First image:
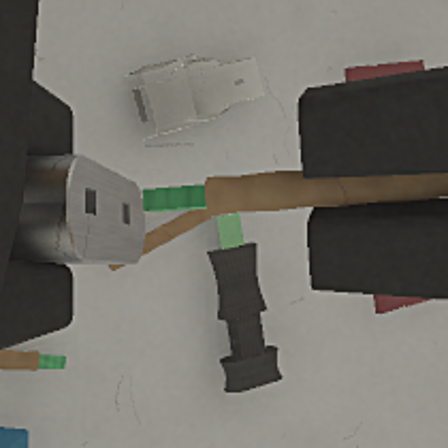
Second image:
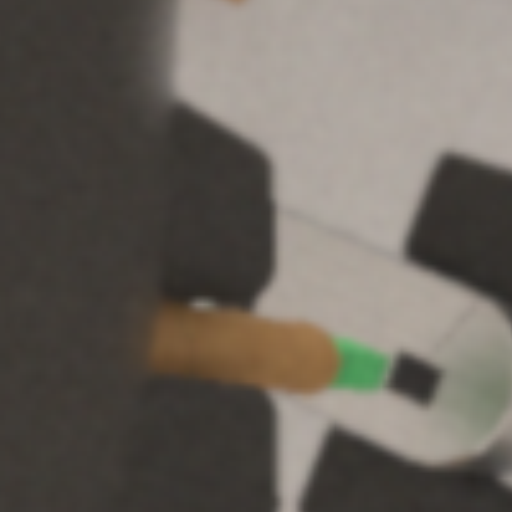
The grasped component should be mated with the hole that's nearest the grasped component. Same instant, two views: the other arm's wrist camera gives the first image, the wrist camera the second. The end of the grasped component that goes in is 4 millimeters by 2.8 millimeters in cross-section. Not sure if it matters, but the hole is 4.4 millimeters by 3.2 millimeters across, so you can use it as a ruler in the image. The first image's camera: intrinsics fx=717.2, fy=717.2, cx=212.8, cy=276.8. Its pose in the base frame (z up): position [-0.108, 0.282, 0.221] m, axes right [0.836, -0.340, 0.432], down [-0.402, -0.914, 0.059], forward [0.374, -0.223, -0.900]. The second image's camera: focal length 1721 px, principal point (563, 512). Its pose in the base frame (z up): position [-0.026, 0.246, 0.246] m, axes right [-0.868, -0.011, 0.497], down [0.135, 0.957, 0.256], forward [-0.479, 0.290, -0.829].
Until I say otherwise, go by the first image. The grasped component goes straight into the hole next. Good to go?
No. Swing the grasped component's tail end 4 degrees toward the bottom of the picture, pivoting on its leading end. Then guide it straight in.
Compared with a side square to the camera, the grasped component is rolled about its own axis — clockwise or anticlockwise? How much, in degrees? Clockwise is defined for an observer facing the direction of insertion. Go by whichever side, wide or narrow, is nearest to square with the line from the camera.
Unclear from this view: somewhere between 16 degrees clockwise and 17 degrees anticlockwise. I'd look again from closer, or from another side.
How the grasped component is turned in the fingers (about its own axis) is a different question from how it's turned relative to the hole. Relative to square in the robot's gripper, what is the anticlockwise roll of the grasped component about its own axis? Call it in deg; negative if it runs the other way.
-23
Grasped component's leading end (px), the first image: (146, 201)
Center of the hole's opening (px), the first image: (90, 201)
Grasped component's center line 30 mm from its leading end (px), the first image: (379, 183)
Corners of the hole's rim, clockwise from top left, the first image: (85, 187), (95, 191), (95, 215), (85, 212)
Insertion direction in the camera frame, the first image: [-0.99, 0.00, 0.14]
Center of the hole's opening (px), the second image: (413, 379)
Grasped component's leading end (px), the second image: (363, 365)
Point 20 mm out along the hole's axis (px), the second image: (271, 344)
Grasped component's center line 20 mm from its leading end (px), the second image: (205, 346)
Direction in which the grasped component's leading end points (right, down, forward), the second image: [0.39, -0.02, 0.92]
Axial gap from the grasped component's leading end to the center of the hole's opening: 8 mm
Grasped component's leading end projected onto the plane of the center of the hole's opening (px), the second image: (412, 377)
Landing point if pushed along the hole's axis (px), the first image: (90, 202)
